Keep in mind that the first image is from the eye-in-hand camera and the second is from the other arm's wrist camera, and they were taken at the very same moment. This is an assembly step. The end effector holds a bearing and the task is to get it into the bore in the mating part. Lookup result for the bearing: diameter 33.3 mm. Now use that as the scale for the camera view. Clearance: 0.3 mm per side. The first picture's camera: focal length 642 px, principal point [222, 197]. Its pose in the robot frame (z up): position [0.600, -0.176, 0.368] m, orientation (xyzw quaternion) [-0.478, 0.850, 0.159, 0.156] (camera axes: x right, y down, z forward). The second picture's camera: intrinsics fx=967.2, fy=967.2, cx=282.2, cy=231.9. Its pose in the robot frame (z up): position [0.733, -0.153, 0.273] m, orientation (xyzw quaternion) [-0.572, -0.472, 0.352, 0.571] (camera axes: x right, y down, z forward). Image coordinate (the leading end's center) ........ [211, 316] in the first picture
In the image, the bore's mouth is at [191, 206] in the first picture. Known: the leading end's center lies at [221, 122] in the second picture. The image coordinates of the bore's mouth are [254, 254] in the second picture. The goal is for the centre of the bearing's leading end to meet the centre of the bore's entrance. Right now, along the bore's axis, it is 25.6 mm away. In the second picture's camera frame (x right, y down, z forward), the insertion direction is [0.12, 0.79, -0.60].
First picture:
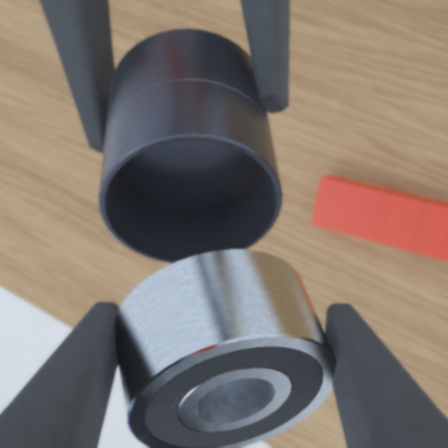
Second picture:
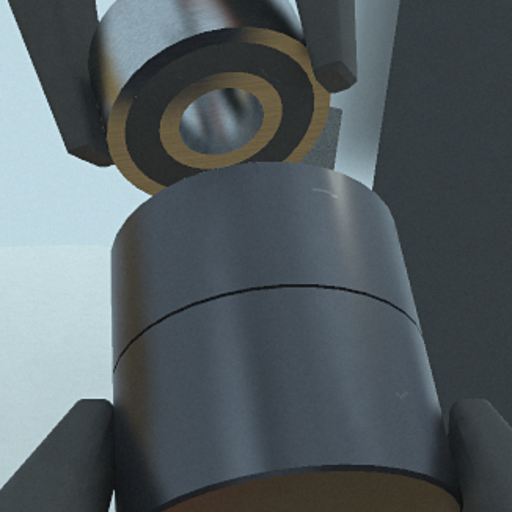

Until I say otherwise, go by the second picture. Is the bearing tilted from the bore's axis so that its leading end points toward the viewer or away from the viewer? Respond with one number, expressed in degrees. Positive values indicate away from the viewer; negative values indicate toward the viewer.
-3

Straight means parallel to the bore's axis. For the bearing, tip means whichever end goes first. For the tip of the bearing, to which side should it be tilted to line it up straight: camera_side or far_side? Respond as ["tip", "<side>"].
["tip", "far_side"]

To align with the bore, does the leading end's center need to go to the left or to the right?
Right

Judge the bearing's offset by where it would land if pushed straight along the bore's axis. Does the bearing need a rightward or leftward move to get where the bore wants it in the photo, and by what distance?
Rightward, 2.2 mm

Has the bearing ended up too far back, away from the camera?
Yes

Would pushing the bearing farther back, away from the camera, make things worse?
Yes

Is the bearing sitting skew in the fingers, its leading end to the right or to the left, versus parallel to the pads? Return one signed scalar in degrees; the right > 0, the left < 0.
14
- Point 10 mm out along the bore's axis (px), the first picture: [192, 244]
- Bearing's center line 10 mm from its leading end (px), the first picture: [225, 366]
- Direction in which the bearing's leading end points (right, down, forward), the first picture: [-0.24, -0.67, 0.70]
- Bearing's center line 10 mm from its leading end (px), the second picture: [205, 79]
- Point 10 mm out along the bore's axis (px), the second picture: [246, 194]
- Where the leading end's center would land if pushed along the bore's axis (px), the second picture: [238, 265]
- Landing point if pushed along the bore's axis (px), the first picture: [205, 209]
